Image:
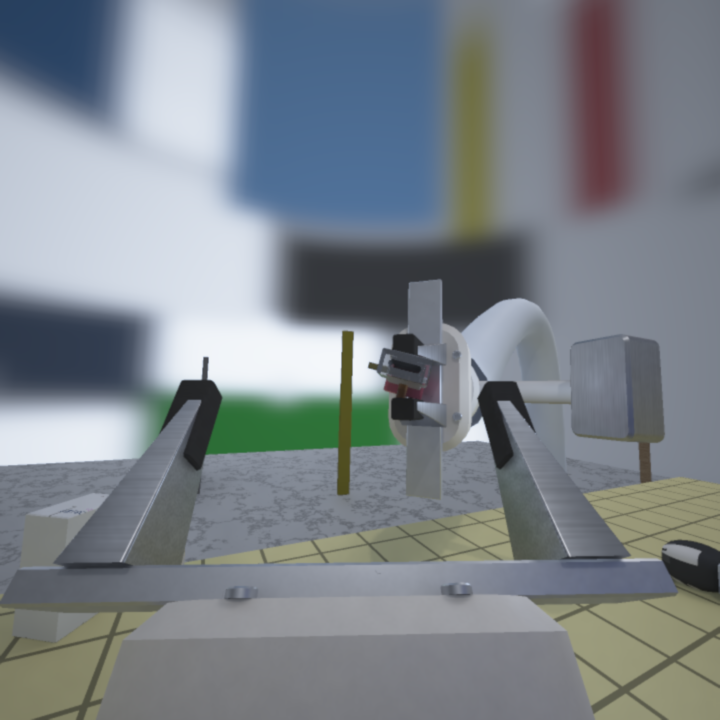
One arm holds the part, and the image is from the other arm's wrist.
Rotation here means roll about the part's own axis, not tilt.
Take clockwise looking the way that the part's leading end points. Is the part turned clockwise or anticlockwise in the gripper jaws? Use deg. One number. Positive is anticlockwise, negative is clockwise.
14

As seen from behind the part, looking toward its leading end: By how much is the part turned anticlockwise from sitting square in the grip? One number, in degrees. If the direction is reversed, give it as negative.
14

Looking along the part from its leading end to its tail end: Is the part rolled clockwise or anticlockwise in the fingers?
clockwise

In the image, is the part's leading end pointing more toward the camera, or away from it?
toward
